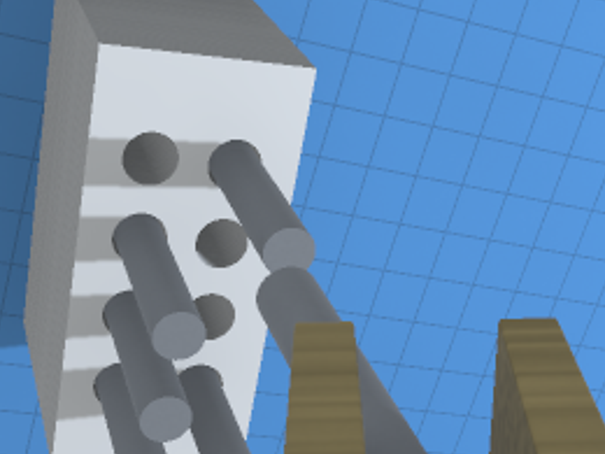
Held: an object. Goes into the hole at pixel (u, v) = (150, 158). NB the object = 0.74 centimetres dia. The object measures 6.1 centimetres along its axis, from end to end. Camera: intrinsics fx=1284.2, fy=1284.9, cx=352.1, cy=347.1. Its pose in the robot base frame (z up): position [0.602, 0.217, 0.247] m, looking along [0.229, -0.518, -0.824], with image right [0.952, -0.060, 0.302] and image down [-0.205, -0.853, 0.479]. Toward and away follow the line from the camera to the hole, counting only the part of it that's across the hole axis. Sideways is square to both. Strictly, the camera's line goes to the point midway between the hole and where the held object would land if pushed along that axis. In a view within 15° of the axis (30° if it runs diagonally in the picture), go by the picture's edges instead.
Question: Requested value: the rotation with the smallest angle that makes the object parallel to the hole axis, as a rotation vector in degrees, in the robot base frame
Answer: [-1, 0, 0]
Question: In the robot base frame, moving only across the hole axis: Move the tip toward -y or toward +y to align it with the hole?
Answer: -y
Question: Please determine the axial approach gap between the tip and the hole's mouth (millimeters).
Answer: 57 mm
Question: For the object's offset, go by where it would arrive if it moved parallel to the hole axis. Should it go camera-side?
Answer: No.
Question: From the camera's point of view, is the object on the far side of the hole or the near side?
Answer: The near side
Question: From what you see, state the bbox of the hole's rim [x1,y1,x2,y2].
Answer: [122, 131, 178, 185]
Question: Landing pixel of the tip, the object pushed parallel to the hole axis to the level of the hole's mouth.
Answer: (189, 127)
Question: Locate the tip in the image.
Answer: (287, 295)
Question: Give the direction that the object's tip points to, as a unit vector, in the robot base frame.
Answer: [-0.01, 0.01, -1.00]
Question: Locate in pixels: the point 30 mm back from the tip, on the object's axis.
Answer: (372, 439)
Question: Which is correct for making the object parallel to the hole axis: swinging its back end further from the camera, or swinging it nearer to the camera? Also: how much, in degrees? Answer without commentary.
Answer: nearer, 1 degree
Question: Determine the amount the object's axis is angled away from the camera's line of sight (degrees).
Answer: 32 degrees
